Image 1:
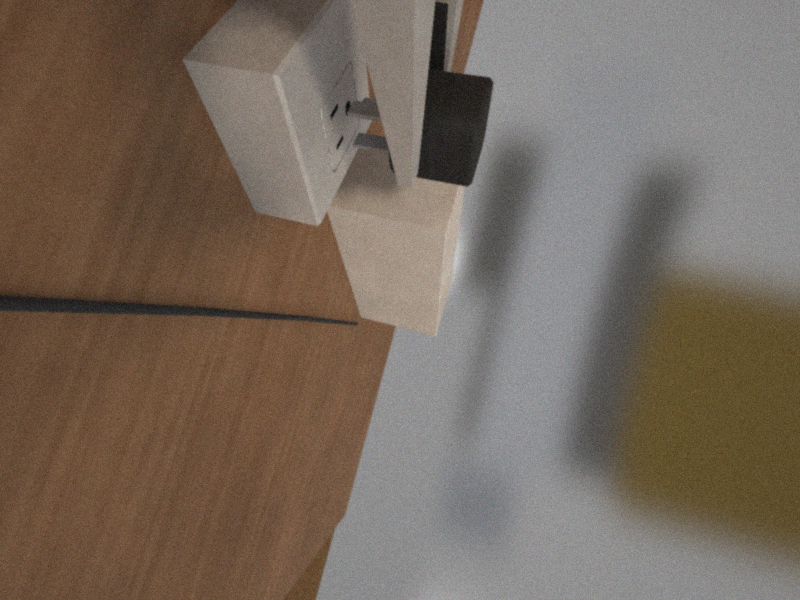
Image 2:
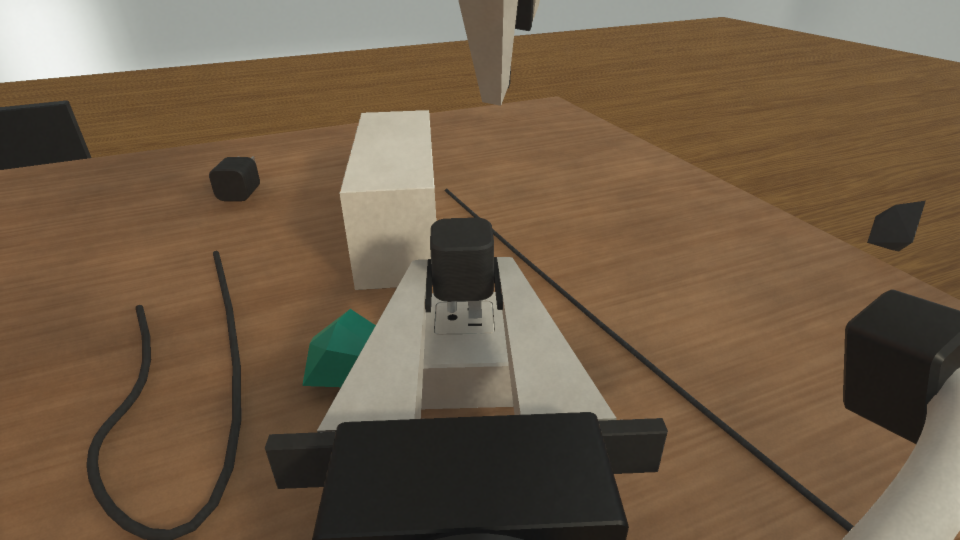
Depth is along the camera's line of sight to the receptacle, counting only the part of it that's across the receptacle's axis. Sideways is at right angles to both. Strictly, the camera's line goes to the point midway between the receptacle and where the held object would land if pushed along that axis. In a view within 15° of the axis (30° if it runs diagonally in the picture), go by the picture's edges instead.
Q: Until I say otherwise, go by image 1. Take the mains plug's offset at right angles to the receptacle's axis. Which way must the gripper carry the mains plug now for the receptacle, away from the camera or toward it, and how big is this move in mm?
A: Away from the camera, 1.7 mm.
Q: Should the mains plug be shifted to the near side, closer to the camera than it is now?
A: No
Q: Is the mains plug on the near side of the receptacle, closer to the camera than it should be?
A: Yes
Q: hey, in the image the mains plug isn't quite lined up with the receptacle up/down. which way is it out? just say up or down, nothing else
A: up
